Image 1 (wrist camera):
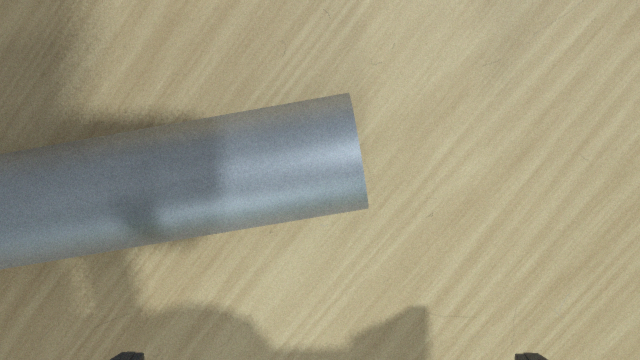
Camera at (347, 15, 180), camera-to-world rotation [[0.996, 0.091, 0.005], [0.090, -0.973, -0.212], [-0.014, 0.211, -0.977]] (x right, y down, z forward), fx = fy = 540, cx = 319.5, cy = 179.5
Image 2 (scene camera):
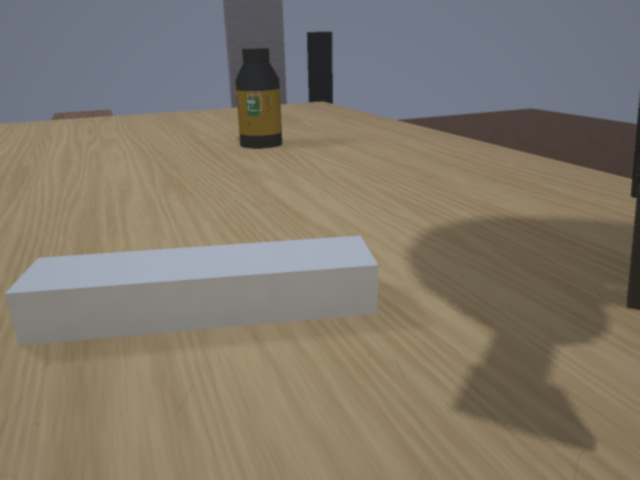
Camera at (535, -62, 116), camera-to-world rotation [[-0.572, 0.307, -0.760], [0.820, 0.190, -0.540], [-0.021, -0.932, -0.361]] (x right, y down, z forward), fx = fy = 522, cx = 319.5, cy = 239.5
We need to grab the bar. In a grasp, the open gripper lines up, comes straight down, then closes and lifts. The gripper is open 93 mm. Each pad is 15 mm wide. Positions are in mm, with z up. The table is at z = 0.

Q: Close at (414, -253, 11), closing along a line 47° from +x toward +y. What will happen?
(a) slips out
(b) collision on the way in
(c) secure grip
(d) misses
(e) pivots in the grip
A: c
